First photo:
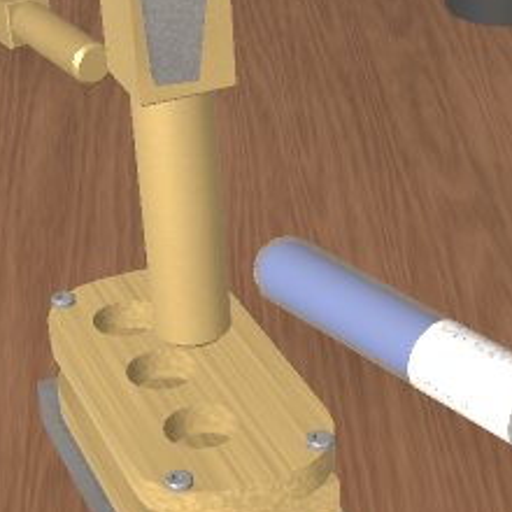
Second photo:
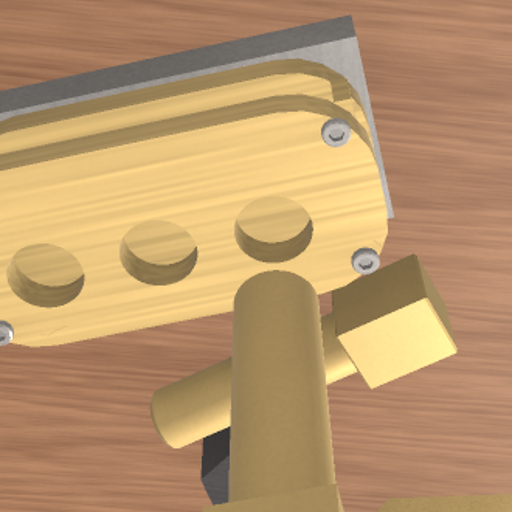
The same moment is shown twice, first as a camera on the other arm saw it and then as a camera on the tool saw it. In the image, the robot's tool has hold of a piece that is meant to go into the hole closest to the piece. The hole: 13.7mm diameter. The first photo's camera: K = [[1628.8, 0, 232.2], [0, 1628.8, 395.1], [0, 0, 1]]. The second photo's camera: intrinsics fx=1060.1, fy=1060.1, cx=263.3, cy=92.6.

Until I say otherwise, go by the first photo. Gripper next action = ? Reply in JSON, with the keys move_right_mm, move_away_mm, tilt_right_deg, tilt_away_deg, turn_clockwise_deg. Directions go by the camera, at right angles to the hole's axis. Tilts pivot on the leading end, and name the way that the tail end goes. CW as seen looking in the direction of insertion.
{"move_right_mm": 0.0, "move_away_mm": 0.0, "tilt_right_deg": 0, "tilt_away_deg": 0, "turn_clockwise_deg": 0}
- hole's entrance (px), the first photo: [201, 425]
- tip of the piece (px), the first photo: [193, 330]
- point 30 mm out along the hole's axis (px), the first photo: [188, 279]
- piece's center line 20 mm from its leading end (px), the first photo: [184, 227]
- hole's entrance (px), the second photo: [273, 230]
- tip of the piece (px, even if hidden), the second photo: [276, 300]
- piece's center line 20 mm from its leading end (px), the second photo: [278, 388]
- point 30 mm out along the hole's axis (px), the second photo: [277, 342]
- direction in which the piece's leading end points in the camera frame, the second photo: [-0.01, -0.43, 0.90]
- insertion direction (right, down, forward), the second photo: [-0.01, -0.43, 0.90]
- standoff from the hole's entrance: 19.9 mm
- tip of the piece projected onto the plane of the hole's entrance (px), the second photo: [273, 230]
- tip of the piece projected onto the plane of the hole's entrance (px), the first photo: [201, 425]

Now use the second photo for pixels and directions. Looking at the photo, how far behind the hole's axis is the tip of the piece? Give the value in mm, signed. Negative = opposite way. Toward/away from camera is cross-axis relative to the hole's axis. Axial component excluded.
0.0
